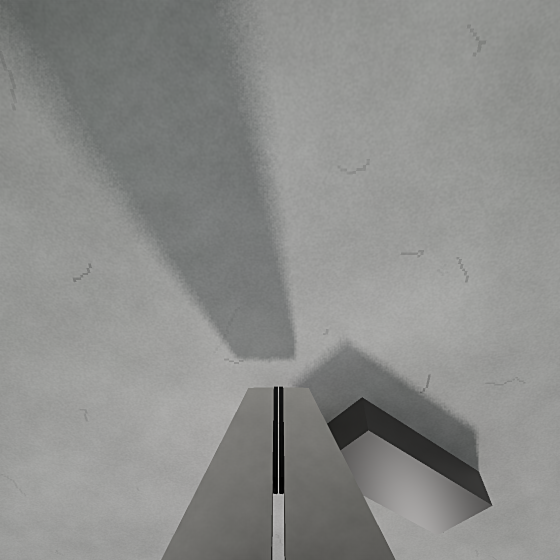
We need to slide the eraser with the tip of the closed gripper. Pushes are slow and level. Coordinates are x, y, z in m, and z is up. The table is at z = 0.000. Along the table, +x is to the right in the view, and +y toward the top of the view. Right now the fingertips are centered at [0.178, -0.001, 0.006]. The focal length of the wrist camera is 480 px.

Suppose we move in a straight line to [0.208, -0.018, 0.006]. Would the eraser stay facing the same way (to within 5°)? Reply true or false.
false
